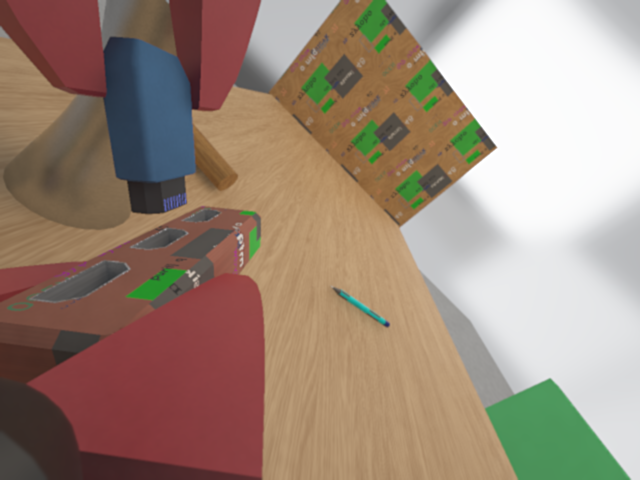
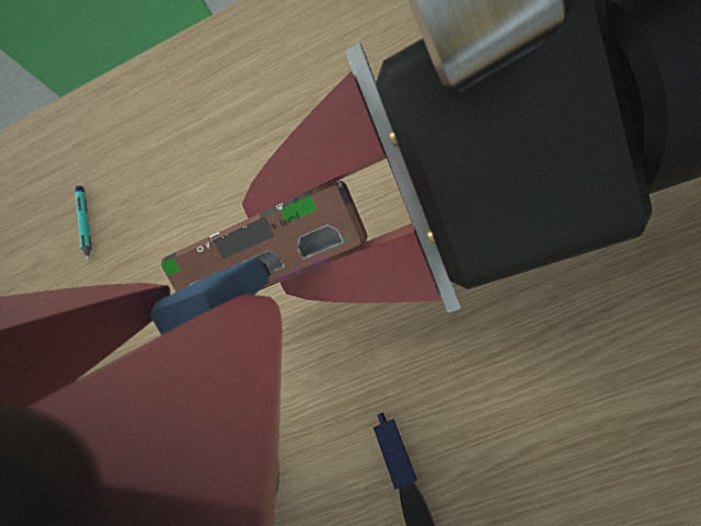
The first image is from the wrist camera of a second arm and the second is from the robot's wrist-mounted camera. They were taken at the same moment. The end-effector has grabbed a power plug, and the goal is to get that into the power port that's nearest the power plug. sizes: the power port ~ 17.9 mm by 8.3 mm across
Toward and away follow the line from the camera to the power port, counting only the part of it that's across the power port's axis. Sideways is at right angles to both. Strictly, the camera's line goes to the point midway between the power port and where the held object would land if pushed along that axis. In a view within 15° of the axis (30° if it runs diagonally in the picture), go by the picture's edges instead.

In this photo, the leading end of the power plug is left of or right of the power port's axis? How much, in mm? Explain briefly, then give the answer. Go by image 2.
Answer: Tip at (247, 273), power port at (260, 265)
Gap along the axis ≈ 9.6 mm
Pushed straight in, it lands at (257, 266)
Its miss has a component of 3.6 px left
Scale that way ≈ 2.29 px/mm
Offset = 3.6 / 2.29 = 1.6 mm
So: 1.6 mm left
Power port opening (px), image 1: (164, 238)
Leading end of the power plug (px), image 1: (164, 207)
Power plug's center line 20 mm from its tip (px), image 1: (156, 138)
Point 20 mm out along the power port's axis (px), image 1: (156, 173)
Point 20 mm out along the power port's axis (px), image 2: (239, 278)
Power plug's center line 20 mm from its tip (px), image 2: (222, 289)
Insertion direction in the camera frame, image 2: [0.09, -0.24, 0.97]
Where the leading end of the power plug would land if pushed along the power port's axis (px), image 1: (167, 236)

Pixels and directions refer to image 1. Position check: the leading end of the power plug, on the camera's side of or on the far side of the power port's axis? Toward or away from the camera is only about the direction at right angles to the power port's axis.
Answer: Far side

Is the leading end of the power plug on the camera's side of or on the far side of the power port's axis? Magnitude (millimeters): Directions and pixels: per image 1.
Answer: 1.5 mm to the far side
